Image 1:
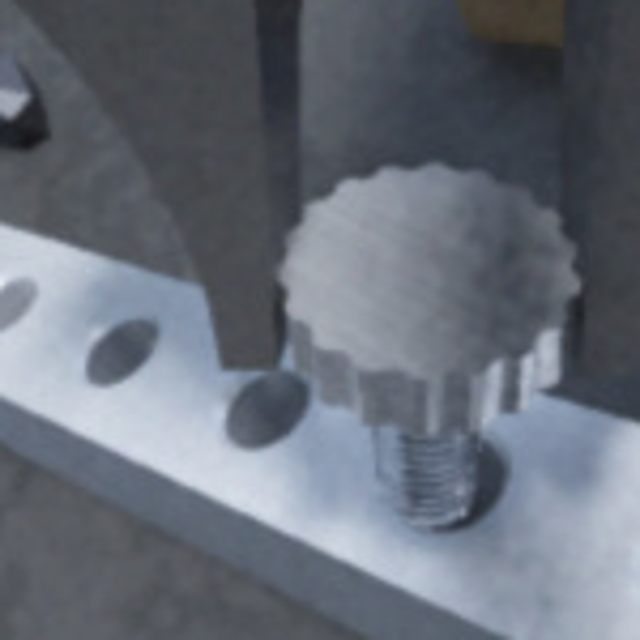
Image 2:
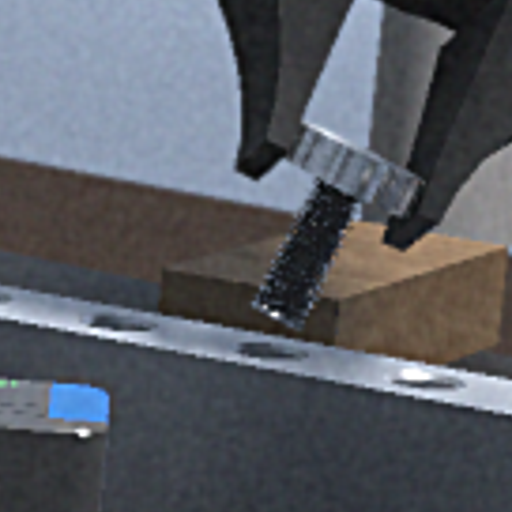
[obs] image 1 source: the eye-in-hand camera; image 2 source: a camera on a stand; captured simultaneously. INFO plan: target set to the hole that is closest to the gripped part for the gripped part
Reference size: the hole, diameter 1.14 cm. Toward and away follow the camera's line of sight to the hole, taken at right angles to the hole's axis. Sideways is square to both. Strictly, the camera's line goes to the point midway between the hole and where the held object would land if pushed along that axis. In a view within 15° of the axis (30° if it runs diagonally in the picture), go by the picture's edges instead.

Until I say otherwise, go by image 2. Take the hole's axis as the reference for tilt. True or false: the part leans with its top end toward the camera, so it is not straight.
False
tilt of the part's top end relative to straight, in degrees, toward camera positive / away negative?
-5°
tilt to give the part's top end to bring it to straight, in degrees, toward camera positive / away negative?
+5°
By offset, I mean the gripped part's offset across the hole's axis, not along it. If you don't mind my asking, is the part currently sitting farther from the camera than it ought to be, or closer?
closer
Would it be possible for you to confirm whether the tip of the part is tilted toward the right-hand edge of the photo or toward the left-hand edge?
It is tilted toward the left-hand edge.
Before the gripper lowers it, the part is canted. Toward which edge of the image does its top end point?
Right
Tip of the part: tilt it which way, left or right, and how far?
21° to the right
